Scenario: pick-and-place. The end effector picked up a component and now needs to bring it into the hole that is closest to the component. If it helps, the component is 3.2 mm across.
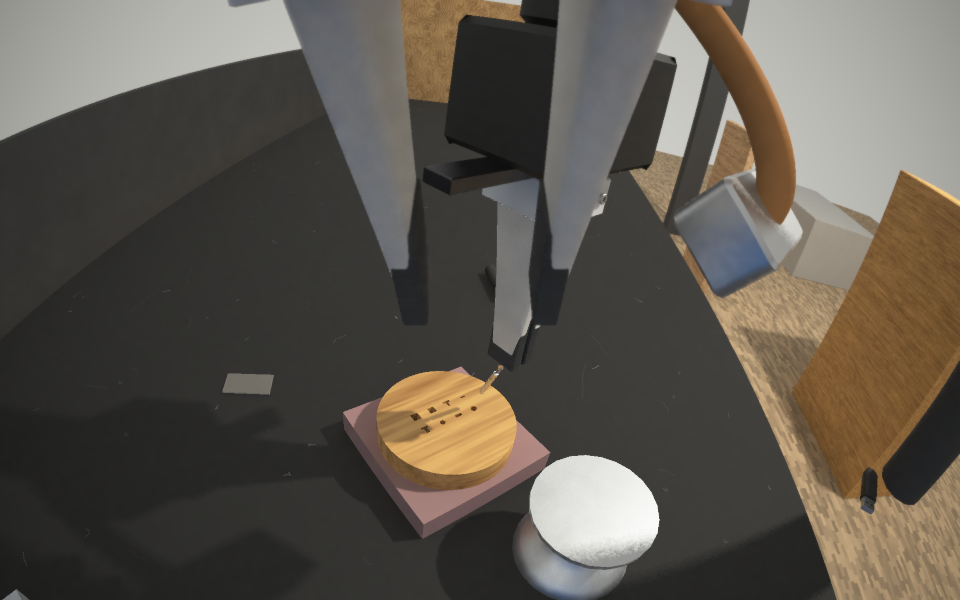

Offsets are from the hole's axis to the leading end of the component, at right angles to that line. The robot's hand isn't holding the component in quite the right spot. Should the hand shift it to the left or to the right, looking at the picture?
It should shift it to the left.

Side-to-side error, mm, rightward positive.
2.7 mm

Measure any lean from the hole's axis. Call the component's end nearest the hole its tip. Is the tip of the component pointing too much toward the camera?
No

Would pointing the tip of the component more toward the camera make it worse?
No

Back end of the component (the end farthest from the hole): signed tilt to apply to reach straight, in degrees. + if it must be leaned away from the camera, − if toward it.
13°

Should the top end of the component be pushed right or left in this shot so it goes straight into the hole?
Left.

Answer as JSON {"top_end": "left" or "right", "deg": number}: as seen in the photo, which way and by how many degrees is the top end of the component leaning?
{"top_end": "right", "deg": 16}
